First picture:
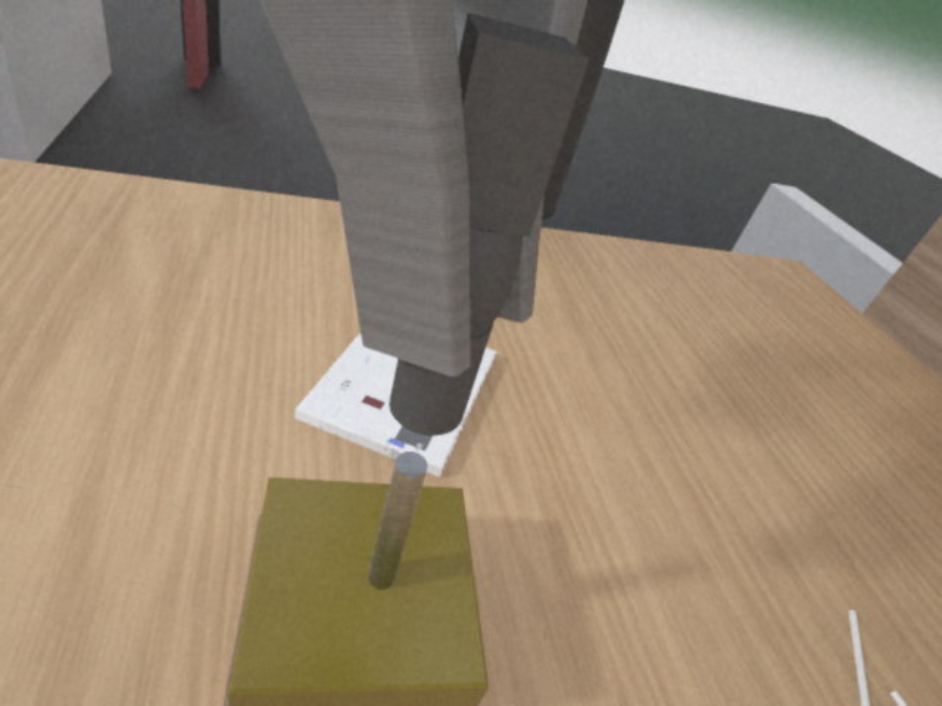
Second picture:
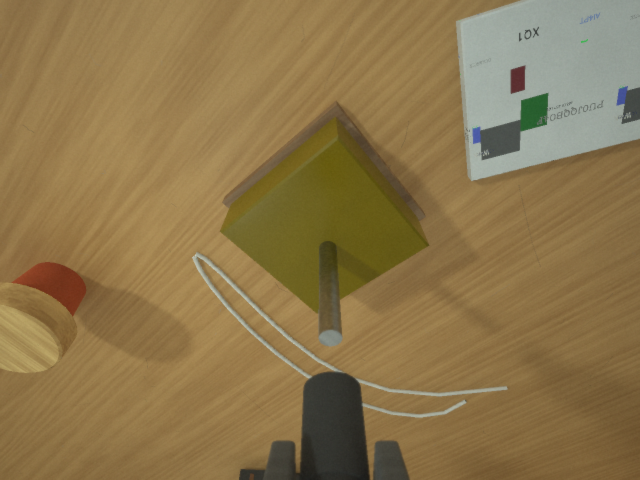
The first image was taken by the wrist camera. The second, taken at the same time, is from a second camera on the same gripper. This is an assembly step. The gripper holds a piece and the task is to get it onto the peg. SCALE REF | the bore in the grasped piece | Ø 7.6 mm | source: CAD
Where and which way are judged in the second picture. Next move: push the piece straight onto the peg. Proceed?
Yes. It's lined up and straight, so push it straight on.
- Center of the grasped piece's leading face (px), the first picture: (426, 408)
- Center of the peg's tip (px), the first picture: (411, 463)
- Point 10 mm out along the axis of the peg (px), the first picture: (420, 431)
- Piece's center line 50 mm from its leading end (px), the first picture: (492, 159)
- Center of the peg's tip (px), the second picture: (330, 338)
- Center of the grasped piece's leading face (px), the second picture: (332, 388)
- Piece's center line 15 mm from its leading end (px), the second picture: (333, 448)
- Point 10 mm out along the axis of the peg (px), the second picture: (331, 366)
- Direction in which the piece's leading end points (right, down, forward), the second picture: [0.00, -0.56, 0.83]
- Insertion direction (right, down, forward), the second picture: [0.00, -0.56, 0.83]
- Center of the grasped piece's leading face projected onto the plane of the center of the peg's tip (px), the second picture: (330, 338)
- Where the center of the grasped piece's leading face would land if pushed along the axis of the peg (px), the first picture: (411, 463)
